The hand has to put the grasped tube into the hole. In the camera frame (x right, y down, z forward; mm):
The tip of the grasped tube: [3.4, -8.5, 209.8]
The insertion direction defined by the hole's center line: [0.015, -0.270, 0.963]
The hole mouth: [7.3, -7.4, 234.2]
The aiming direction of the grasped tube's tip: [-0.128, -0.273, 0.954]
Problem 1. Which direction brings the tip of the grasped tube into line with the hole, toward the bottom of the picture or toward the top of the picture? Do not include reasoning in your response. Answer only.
down

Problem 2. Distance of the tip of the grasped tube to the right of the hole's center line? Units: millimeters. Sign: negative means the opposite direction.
-3.5

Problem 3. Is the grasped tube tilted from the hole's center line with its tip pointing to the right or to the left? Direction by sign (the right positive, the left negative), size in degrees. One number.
-8

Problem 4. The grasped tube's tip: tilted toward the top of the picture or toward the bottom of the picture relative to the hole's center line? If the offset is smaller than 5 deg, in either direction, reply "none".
none
